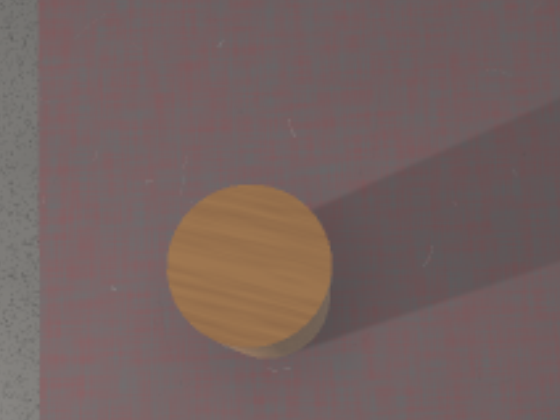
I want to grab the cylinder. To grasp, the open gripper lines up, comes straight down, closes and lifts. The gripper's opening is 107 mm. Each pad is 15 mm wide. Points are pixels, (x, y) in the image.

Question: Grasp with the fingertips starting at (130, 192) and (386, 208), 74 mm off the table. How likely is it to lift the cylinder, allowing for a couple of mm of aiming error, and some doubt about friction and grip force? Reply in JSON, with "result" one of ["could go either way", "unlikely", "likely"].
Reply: {"result": "unlikely"}
